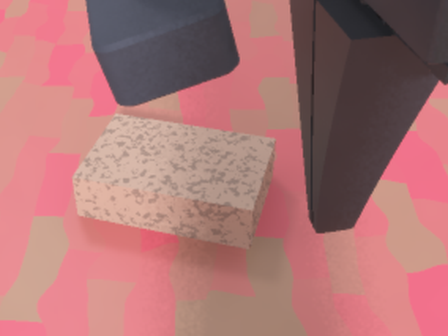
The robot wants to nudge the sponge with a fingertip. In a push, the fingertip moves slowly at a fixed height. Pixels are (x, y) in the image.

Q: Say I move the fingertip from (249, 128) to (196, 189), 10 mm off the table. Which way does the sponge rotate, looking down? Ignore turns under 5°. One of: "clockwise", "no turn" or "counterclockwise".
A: clockwise
